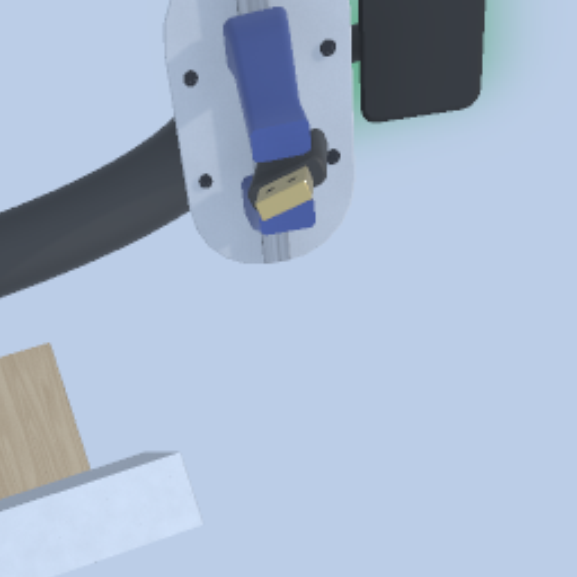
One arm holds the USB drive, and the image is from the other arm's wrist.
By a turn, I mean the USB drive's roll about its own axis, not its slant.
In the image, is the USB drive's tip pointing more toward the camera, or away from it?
Toward

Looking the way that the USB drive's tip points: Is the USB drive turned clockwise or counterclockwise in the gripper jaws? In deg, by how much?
Clockwise, 18.3°
